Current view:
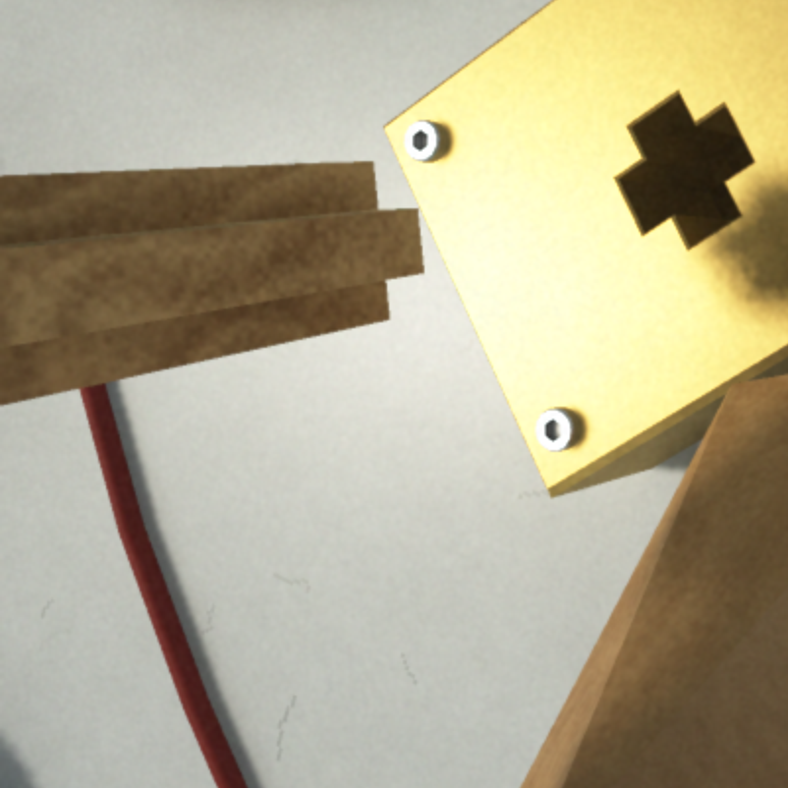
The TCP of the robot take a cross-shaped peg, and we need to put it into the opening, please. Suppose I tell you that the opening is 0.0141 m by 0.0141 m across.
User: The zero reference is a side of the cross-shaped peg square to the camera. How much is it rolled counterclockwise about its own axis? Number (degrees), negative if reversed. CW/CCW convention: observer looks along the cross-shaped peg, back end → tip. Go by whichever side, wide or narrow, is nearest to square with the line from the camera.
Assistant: -6

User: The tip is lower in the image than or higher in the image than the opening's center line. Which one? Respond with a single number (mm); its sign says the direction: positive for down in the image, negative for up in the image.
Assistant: 9.2

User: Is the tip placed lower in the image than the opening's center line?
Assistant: yes

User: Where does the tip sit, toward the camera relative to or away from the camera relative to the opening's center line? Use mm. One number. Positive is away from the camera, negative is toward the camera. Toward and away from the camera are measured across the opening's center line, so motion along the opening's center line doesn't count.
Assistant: 13.6

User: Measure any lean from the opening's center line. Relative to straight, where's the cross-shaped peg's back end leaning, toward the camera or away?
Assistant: It's leaning toward the camera.

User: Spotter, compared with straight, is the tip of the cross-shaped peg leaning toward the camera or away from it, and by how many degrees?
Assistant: Away from the camera, 2°

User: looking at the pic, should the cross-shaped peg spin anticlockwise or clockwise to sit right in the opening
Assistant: anticlockwise

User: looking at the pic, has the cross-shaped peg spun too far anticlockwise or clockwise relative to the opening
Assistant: clockwise
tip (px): (355, 241)
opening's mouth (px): (683, 170)
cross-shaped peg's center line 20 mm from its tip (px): (84, 275)
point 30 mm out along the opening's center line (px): (444, 128)
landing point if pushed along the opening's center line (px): (559, 249)
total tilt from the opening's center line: 8°
